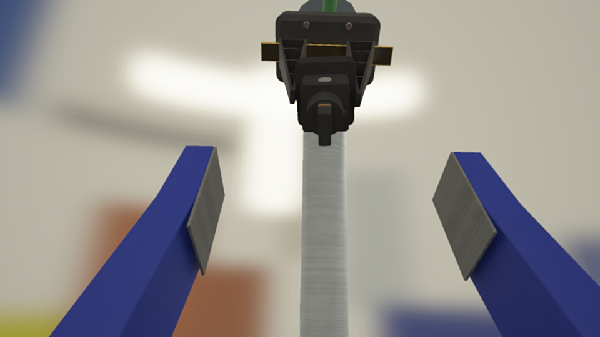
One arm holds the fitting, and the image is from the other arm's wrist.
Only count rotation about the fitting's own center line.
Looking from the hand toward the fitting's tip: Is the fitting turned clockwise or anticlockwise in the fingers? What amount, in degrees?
4.1° clockwise
